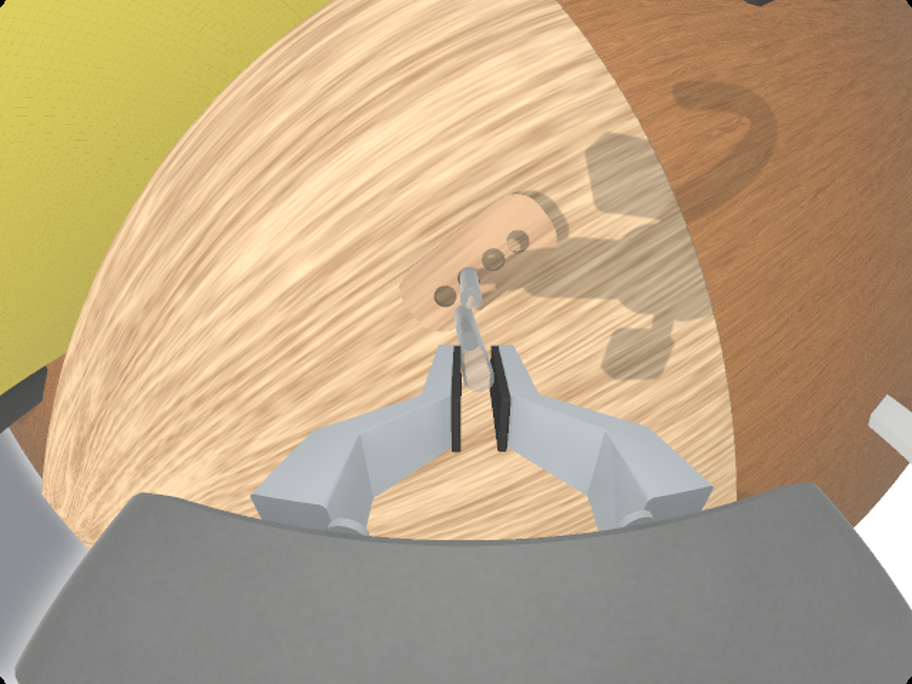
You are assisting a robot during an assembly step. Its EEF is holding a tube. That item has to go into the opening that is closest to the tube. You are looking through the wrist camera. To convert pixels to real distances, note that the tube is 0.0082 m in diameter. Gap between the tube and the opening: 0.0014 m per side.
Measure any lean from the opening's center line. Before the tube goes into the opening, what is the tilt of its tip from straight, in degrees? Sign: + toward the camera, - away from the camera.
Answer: -4°
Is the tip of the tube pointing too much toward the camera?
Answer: No
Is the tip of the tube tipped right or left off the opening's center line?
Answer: left
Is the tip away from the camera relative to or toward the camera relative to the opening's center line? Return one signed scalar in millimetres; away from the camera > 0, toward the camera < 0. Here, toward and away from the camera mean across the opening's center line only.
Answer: 3.2
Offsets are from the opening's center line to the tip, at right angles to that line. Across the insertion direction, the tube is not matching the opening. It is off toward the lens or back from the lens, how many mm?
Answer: Back from the lens, 3.2 mm.
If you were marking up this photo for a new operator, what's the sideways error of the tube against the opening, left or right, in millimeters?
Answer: Right, 8.9 mm
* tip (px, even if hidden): (463, 313)
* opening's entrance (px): (445, 296)
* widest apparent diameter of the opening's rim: 23 px
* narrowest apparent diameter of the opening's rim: 22 px
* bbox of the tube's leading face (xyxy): [454, 305, 471, 321]
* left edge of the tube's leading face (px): (455, 313)
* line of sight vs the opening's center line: 15°
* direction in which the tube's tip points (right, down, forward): [-0.04, -0.32, 0.95]
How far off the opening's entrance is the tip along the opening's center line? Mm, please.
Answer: Unclear when looking along the axis: probably 5 to 23 mm. A side view would help.
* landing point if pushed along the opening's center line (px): (463, 304)
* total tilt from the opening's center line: 5°
